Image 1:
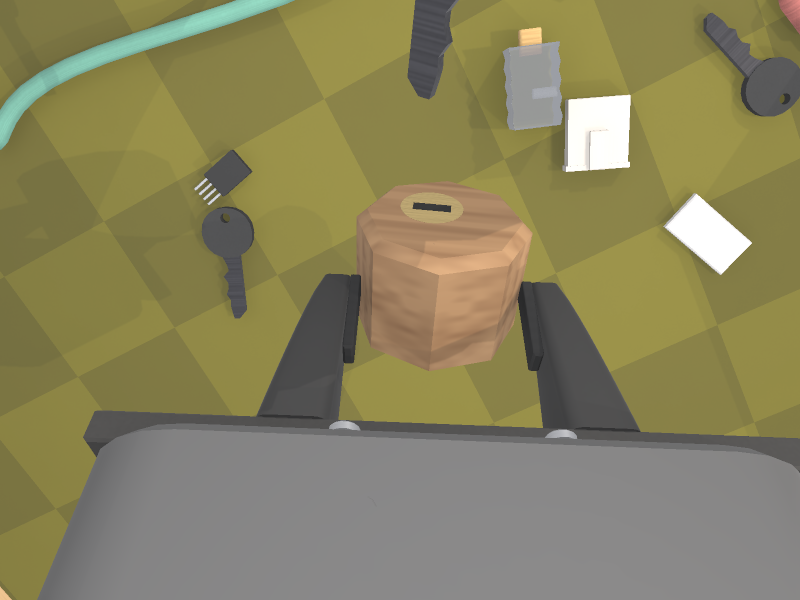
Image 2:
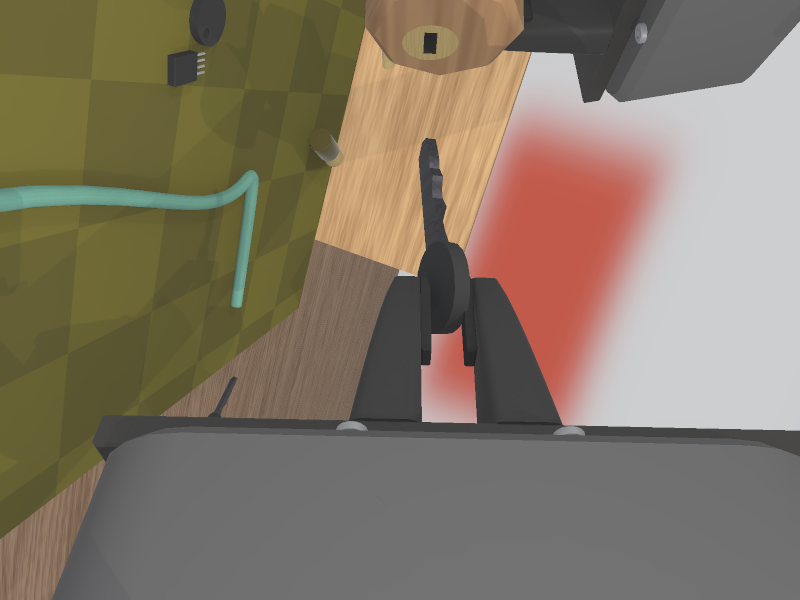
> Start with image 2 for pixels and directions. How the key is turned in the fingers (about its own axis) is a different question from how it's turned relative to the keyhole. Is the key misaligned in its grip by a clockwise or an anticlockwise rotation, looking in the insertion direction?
Clockwise

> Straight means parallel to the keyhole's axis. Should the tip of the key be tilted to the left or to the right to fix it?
The tip should be tilted to the right.

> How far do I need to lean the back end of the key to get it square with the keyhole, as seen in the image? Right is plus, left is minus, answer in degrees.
-5.1°

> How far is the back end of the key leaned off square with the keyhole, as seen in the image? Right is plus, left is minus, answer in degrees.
5.1°

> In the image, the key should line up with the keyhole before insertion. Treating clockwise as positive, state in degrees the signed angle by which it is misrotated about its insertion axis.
+21.3°

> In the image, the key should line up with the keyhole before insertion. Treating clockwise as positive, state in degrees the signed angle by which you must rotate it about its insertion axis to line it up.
-21.3°

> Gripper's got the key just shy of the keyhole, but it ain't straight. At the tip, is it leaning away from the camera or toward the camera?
Away

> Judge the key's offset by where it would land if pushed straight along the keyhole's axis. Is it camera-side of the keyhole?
No.

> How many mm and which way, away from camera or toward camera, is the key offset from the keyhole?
3.0 mm away from the camera.

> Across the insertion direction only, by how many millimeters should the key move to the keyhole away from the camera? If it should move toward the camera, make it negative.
-3.0 mm
